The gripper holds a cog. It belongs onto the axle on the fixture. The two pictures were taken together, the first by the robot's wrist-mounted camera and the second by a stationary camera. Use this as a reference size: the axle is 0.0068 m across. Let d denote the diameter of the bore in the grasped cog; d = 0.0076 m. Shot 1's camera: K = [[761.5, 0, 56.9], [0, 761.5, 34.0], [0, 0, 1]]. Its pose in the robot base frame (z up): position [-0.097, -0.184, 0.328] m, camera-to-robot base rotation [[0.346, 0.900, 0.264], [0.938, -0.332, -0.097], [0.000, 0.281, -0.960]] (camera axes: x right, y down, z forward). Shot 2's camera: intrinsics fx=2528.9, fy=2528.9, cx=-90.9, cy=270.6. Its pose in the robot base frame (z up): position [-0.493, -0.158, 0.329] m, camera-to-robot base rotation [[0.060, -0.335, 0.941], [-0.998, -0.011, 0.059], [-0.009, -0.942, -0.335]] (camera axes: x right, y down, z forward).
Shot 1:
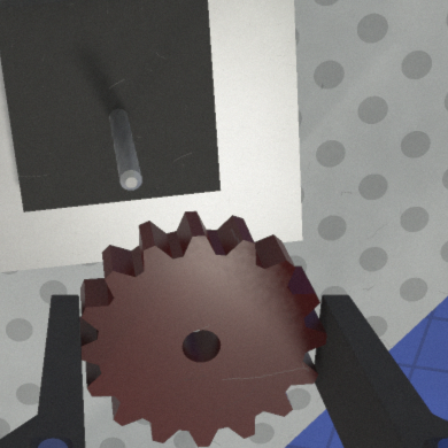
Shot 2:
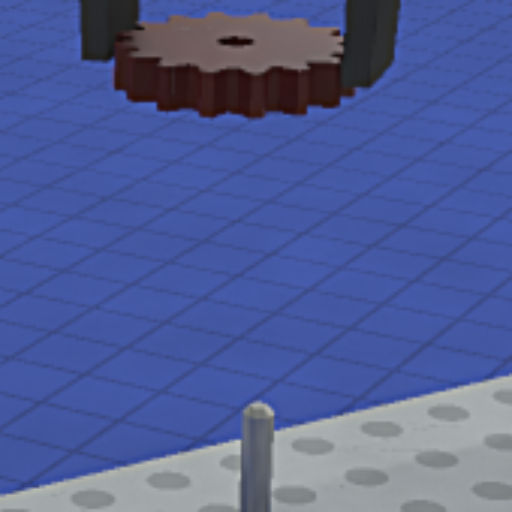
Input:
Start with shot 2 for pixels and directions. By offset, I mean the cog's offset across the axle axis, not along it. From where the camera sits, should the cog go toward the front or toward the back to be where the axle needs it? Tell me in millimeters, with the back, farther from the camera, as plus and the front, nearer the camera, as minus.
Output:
+4.4 mm

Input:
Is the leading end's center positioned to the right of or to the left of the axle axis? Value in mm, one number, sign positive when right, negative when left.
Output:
-7.6

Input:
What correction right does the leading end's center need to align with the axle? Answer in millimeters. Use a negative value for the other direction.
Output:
7.6

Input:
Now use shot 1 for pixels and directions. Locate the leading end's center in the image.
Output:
x=193, y=316

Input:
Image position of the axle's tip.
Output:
x=131, y=182

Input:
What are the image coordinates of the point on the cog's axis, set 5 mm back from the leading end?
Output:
x=197, y=332

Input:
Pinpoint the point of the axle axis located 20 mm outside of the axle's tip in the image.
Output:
x=138, y=216

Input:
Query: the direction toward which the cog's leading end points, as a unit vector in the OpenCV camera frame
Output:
[0.00, -0.28, 0.96]

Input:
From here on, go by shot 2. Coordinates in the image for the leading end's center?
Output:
x=234, y=85

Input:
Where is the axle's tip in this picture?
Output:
x=258, y=405

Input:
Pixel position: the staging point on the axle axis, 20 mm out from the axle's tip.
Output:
x=262, y=318

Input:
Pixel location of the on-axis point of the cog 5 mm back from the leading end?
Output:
x=235, y=62

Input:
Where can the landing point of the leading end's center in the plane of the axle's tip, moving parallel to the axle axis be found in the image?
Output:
x=223, y=411

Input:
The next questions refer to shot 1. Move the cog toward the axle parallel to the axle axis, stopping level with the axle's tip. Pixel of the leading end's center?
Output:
x=152, y=163

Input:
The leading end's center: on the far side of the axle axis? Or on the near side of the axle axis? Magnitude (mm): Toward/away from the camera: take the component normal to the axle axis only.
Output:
4.7 mm to the near side
